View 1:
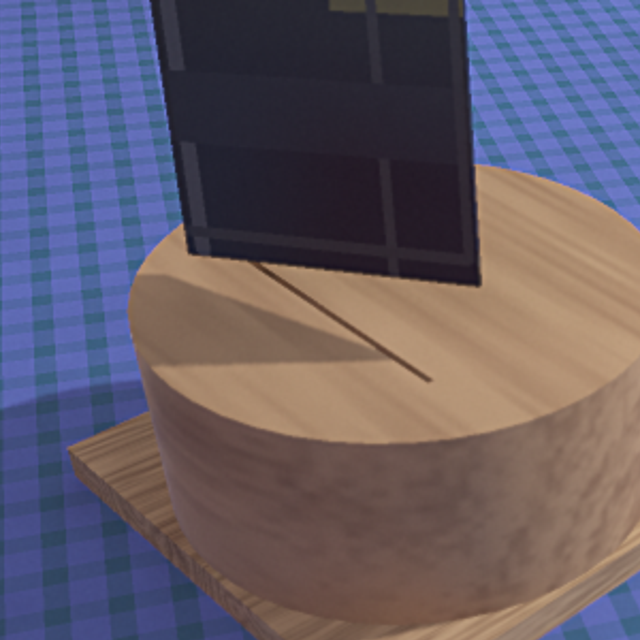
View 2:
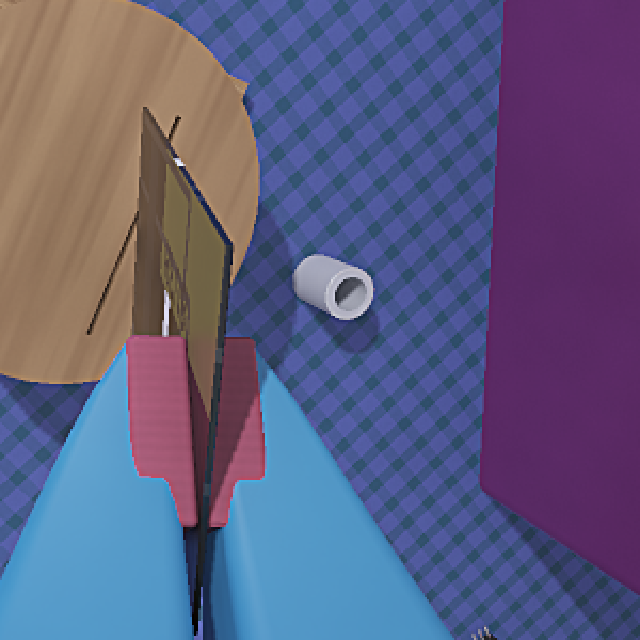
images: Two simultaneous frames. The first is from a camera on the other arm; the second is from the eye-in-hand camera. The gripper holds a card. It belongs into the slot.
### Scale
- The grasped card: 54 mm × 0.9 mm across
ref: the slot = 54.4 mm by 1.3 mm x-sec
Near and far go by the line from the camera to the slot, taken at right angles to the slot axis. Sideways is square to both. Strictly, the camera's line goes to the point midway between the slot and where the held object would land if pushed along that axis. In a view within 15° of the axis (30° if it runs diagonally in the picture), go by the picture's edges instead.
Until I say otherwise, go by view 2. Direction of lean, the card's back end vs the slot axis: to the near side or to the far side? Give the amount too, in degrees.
8° to the near side

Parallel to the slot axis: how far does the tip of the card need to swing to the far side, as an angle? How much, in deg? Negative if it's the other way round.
-8

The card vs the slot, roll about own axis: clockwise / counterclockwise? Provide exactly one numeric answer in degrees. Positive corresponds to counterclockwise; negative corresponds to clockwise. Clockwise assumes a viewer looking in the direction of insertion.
23

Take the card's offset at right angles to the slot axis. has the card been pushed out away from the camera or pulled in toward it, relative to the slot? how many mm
pulled in toward the camera, 1.7 mm

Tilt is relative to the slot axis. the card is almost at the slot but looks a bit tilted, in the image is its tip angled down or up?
its tip is angled up.

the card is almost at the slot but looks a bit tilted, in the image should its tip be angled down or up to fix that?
its tip should be angled down.

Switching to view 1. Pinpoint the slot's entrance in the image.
[324, 310]

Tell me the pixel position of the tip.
[329, 270]

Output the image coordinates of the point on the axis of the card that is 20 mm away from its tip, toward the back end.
[316, 143]

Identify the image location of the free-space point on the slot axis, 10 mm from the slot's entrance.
[317, 256]

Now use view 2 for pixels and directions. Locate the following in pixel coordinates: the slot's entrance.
[133, 227]

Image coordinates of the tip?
[138, 228]

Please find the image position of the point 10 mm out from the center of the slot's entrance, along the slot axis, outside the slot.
[148, 235]

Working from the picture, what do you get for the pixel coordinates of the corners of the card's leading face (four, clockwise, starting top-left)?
[142, 112], [146, 112], [135, 332], [131, 332]

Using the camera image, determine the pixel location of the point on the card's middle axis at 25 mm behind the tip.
[151, 269]

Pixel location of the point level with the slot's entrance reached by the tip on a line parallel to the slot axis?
[128, 222]

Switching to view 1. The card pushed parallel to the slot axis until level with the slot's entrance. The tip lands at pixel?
[334, 308]
